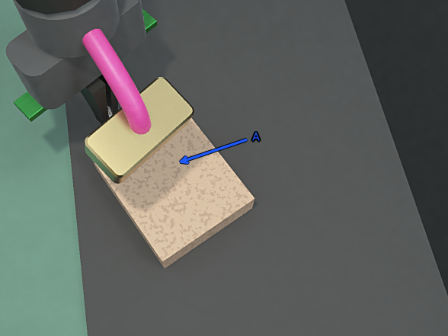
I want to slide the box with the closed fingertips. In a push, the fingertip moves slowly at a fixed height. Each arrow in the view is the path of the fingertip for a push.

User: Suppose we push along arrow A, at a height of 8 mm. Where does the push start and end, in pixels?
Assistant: From [246, 139] to [181, 161]

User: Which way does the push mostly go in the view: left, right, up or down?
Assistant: left

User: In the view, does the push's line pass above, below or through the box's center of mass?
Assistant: Above it

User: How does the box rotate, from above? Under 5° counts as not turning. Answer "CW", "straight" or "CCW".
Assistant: CCW
